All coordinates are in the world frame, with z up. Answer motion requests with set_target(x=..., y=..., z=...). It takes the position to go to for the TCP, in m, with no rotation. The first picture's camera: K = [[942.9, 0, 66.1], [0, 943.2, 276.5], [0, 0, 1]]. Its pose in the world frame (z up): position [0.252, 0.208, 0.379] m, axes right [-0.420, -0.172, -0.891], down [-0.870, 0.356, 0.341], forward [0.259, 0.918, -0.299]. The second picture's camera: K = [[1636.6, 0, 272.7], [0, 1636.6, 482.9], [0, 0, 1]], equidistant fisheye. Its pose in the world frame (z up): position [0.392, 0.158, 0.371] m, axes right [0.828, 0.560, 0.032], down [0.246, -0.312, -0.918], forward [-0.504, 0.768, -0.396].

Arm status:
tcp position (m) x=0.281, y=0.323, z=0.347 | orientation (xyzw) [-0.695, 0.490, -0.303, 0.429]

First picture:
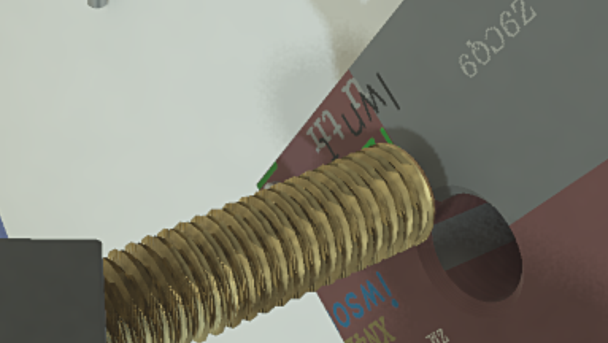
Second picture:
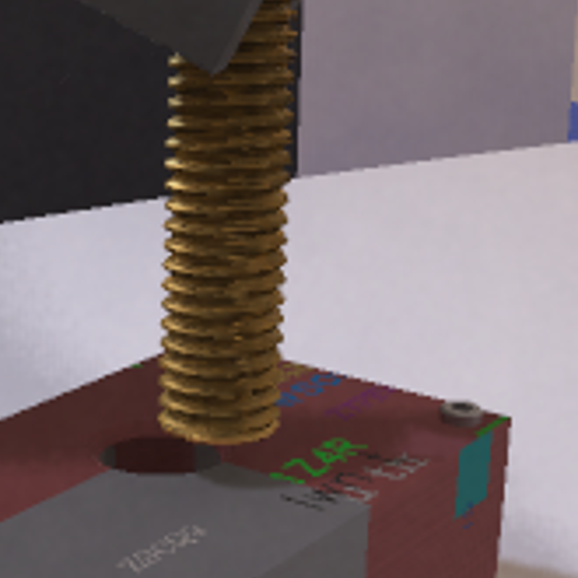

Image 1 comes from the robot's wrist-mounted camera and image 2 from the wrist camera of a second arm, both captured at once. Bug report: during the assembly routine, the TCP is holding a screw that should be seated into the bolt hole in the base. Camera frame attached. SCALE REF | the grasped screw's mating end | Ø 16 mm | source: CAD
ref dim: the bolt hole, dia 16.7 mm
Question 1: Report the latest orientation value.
[-0.695, 0.490, -0.303, 0.429]
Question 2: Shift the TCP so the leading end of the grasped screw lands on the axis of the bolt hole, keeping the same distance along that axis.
set_target(x=0.270, y=0.325, z=0.347)
